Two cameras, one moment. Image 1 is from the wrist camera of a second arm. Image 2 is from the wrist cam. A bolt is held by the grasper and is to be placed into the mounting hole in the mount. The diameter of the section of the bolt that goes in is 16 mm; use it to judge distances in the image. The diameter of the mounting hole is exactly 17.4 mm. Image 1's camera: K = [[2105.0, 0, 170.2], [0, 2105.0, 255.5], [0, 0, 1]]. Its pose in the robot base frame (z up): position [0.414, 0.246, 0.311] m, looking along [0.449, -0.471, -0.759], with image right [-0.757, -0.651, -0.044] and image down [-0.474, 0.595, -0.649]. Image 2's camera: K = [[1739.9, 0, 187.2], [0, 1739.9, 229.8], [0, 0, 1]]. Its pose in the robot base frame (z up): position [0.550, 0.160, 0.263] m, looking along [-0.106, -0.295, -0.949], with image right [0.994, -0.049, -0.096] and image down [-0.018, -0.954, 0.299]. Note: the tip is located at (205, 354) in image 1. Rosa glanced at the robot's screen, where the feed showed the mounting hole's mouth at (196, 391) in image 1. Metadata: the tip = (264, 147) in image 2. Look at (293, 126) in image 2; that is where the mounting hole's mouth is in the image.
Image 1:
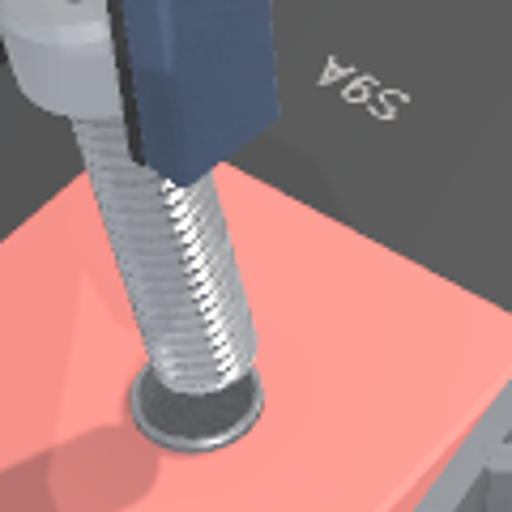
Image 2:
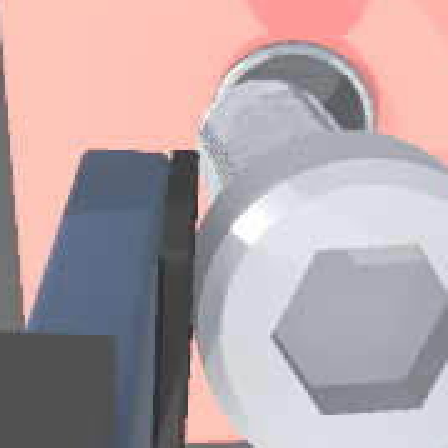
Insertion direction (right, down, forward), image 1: [0.10, 0.68, 0.73]

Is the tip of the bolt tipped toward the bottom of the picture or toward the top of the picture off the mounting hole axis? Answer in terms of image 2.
Down
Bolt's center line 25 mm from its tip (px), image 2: (291, 194)
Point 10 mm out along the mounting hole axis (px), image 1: (190, 347)

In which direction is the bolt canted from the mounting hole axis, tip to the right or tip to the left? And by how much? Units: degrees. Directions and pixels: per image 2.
5 deg left
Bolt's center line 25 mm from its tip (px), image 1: (168, 233)

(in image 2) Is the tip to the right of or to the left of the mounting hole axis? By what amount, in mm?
3.6 mm left

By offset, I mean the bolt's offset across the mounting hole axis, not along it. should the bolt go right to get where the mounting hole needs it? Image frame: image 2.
yes
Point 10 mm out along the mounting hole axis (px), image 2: (296, 147)
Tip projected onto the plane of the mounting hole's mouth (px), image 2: (263, 122)
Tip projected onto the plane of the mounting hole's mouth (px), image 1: (211, 405)

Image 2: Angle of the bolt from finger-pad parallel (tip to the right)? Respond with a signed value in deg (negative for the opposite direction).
-5
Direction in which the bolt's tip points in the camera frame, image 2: [-0.06, -0.23, 0.97]
